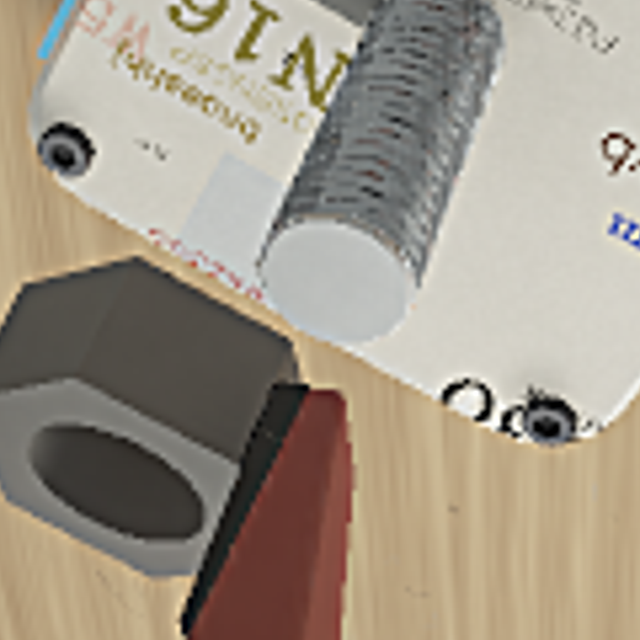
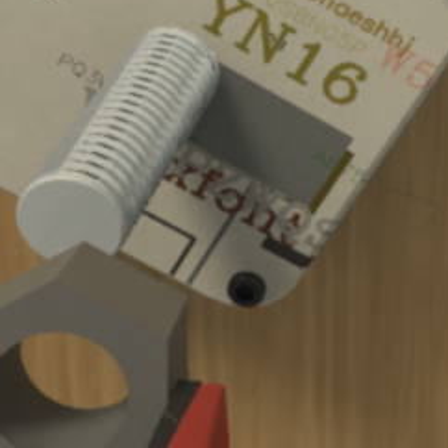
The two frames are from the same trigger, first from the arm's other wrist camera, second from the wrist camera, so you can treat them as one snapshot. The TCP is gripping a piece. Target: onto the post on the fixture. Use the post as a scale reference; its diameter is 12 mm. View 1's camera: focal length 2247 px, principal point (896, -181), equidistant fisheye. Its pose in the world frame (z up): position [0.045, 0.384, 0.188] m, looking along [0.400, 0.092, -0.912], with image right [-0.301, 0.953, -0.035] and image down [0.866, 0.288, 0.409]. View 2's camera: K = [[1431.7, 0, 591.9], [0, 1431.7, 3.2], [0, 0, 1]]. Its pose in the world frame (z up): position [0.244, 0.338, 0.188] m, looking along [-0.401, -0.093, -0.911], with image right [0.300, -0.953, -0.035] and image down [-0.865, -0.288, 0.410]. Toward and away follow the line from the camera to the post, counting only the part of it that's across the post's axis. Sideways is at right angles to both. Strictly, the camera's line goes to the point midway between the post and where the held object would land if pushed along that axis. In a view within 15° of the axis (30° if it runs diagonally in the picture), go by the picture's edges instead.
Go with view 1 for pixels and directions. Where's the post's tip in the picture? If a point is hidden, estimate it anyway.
(334, 283)
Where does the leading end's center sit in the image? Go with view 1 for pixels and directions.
(172, 362)
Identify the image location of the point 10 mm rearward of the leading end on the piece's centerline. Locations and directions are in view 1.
(117, 482)
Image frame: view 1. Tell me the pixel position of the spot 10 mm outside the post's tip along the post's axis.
(299, 369)
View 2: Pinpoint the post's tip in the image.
(69, 224)
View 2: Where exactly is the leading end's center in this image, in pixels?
(86, 349)
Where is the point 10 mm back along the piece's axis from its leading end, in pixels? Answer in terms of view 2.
(58, 396)
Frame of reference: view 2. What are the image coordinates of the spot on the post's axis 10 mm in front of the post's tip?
(32, 279)
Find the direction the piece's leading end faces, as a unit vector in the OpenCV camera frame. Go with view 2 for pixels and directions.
[-0.09, -0.18, 0.98]
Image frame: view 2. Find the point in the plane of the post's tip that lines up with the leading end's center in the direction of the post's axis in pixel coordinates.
(138, 258)
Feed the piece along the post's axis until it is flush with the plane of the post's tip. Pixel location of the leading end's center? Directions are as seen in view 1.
(236, 231)
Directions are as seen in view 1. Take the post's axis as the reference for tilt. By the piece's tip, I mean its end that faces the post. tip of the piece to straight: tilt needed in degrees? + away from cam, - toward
+16°
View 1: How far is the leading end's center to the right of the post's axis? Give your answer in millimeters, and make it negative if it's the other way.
-7.9
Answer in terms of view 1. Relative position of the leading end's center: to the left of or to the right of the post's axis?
left
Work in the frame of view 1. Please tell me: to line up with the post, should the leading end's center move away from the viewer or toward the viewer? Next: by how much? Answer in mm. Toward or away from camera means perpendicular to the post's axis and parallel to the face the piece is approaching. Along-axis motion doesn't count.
away, 0.5 mm
